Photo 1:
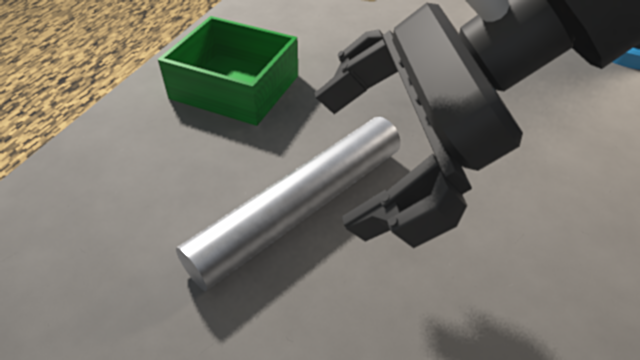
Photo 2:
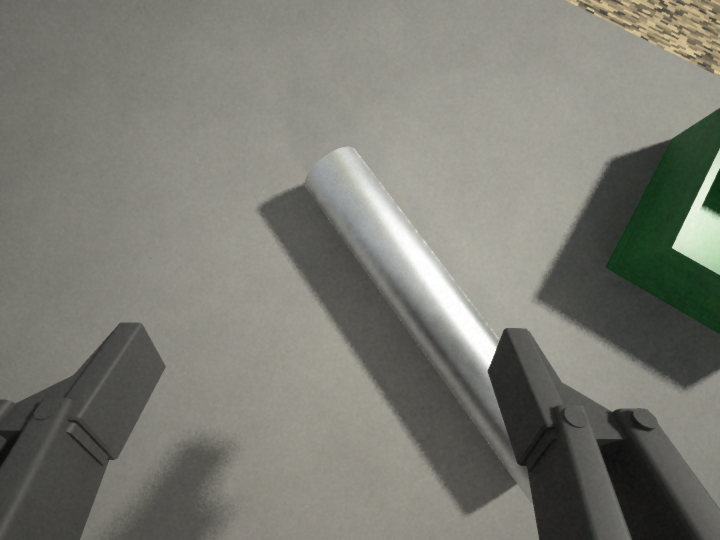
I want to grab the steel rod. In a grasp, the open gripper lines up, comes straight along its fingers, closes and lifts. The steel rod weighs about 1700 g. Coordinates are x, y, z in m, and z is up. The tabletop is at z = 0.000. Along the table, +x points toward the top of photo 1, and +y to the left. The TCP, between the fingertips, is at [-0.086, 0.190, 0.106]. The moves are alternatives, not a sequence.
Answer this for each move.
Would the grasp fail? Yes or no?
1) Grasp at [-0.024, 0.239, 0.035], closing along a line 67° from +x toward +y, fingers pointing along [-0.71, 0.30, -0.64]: Yes
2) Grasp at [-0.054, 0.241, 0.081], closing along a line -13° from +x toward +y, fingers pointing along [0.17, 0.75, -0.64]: Yes
